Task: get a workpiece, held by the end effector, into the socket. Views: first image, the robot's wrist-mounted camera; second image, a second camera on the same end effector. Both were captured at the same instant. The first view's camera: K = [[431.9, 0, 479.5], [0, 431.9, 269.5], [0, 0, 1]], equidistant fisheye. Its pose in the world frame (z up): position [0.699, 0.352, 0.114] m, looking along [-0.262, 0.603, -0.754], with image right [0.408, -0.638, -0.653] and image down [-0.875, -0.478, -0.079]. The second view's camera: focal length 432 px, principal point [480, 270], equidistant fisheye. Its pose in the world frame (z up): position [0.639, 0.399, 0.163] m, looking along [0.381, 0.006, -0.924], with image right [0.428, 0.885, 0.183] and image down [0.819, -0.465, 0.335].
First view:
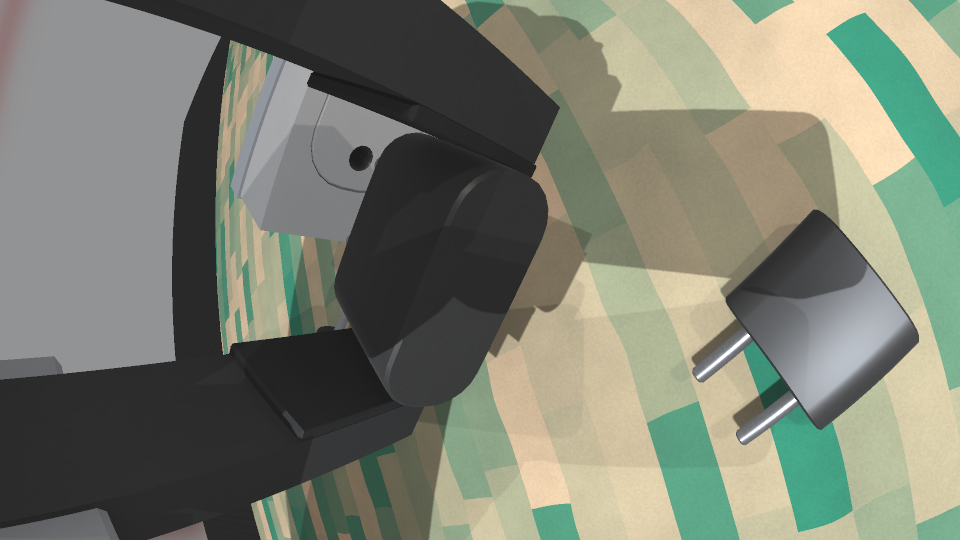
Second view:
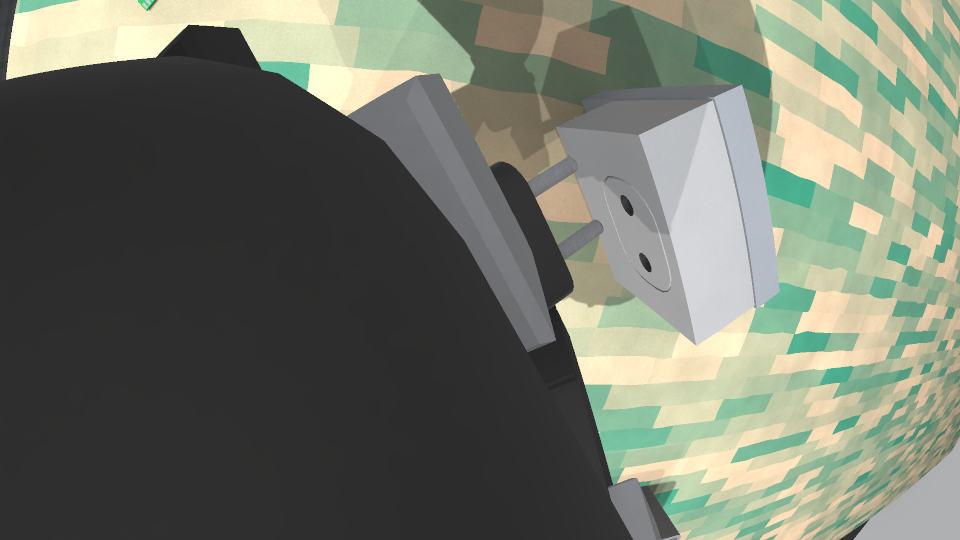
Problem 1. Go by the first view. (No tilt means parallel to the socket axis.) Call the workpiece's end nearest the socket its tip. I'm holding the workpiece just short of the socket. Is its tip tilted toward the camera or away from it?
Away from the camera.

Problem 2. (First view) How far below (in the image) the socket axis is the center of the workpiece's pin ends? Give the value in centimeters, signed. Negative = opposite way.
1.70

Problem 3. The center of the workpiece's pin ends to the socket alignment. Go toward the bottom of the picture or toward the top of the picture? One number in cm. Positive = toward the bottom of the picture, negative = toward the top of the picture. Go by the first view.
-1.70
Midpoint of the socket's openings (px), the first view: [375, 122]
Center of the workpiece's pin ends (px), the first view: [367, 203]
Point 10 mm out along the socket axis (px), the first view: [396, 132]
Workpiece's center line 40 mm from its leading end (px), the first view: [445, 280]
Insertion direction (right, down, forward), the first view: [-0.64, -0.48, 0.60]
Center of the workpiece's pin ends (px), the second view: [586, 195]
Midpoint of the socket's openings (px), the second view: [636, 234]
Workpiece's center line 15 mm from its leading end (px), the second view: [543, 224]
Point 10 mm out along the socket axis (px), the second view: [607, 250]
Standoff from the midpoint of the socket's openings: 1.00 cm
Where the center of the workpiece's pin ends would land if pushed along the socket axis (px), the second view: [617, 179]
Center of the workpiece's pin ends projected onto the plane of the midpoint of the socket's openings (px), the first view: [350, 188]
